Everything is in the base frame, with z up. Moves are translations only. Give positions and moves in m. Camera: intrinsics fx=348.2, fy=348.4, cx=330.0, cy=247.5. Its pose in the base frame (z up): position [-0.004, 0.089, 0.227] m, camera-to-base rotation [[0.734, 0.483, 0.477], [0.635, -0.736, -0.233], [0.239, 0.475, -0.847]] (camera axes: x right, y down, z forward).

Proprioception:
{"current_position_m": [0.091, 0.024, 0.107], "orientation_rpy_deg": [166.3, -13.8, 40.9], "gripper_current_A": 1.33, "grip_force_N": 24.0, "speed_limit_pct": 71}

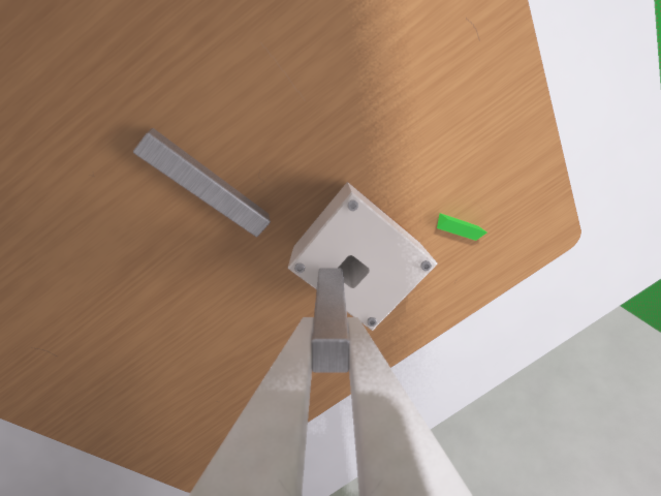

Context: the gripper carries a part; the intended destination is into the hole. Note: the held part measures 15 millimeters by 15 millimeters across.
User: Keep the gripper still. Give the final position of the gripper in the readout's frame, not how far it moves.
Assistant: [0.091, 0.024, 0.107]
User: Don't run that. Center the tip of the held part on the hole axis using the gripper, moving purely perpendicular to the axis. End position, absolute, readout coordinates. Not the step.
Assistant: [0.098, 0.036, 0.109]
